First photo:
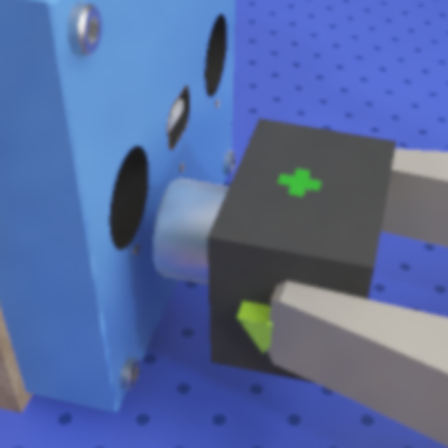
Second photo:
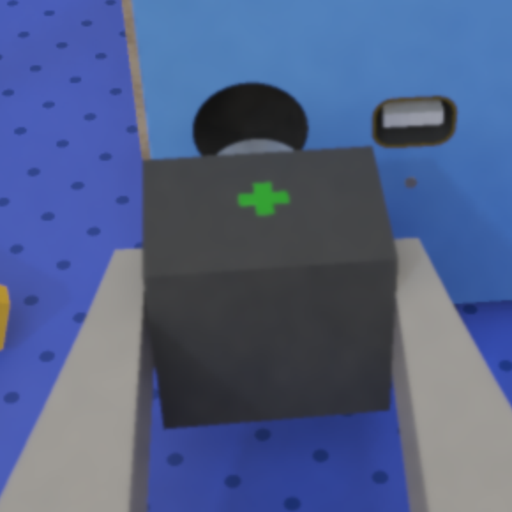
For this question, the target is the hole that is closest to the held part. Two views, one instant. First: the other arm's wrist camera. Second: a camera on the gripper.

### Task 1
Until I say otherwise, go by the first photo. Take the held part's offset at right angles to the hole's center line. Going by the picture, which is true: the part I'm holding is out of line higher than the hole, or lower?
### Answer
lower
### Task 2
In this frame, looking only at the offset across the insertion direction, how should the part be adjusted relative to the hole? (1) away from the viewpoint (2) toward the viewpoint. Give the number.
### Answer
2
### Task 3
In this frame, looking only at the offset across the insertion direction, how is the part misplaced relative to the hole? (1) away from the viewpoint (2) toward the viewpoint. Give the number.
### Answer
1
